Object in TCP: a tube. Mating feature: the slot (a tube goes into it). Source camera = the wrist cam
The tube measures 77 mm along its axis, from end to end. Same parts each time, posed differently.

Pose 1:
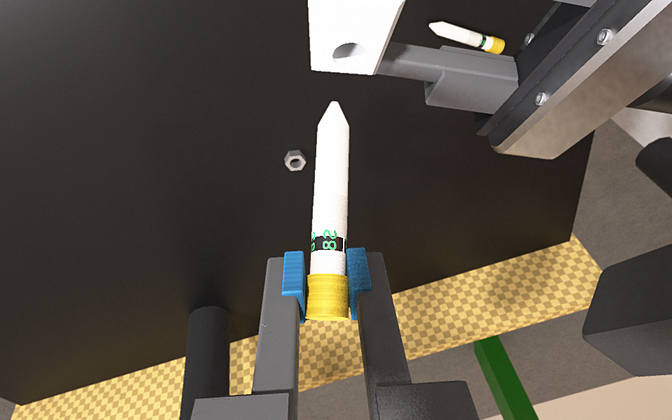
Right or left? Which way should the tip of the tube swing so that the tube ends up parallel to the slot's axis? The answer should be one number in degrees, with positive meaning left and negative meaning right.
5

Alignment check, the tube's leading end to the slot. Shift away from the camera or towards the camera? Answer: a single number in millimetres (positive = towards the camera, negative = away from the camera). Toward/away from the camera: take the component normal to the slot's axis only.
12

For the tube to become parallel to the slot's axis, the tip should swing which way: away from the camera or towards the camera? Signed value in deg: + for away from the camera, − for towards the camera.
1
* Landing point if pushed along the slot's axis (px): [332, 78]

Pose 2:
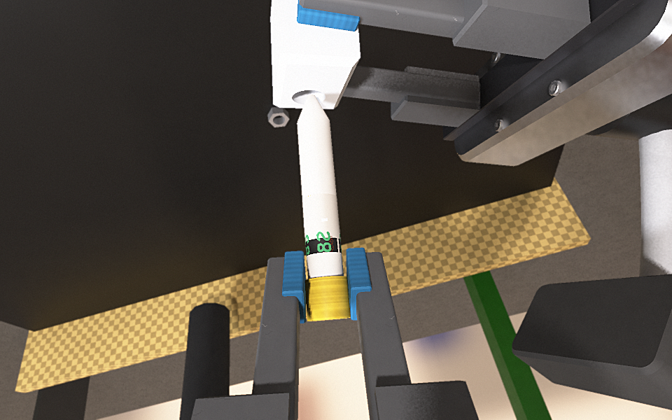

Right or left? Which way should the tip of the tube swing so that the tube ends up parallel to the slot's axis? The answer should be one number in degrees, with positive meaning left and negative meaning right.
-2

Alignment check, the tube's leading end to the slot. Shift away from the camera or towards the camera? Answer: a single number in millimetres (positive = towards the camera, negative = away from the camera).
-1

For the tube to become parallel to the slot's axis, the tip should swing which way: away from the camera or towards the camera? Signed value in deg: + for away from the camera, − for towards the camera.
-5
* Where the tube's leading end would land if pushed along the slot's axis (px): [311, 95]

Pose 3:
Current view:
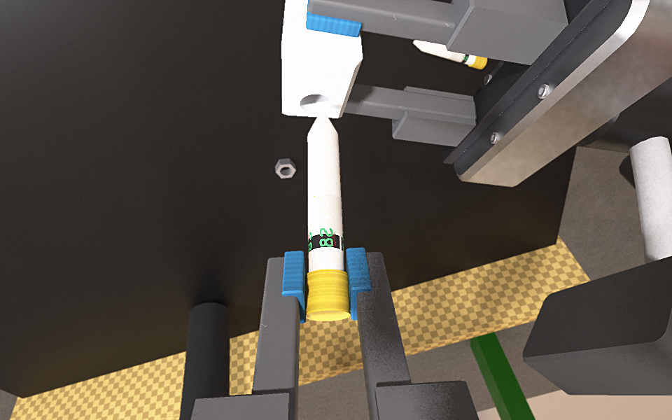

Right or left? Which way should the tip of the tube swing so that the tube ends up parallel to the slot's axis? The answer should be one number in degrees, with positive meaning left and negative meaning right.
1

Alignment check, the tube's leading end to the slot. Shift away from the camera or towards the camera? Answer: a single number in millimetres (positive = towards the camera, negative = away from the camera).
0

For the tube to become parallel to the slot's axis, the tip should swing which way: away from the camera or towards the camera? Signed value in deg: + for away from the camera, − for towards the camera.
-7
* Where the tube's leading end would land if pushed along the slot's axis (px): [321, 103]
